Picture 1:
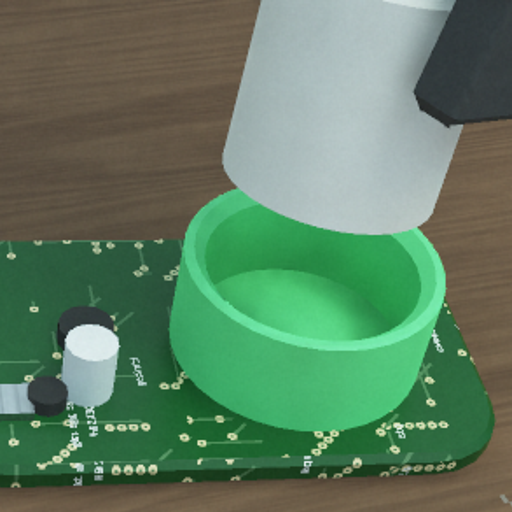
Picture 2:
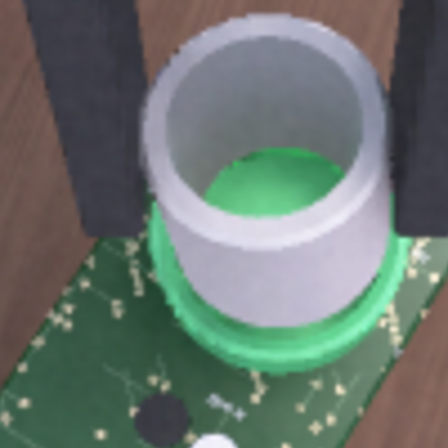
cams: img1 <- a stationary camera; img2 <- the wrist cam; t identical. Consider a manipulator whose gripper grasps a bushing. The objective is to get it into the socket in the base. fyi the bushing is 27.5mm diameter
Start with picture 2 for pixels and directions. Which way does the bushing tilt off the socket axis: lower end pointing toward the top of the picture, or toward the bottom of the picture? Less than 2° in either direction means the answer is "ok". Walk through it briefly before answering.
Lower end at [280, 224]
20 mm back along its center line: [269, 159]
If it were straight, that would be at [282, 186]
The difference has a component of 27.9 px toward the top of the picture
At about 8.66 px/mm, that's 27.9 / 8.66 = 3.2 mm
Its rear end leans asin(3.2 / 20) = 9° that way, so its lower end points toward the bottom of the picture
Answer: down
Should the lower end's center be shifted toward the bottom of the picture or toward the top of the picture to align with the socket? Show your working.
Lower end at [280, 224], socket at [279, 232]
Gap along the axis ≈ 13.7 mm
Pushed straight in, it lands at [280, 245]
Its miss has a component of 12.9 px toward the bottom of the picture
Scale that way ≈ 7.17 px/mm
Offset = 12.9 / 7.17 = 1.8 mm
Answer: up
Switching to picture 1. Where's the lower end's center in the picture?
[327, 179]
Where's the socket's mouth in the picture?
[315, 258]
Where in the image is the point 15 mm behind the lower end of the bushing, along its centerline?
[361, 68]
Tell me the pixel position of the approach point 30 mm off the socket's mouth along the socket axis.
[367, 62]
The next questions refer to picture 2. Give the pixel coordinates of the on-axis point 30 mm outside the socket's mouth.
[281, 178]
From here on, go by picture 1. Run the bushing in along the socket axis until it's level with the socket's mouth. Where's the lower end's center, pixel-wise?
[306, 263]
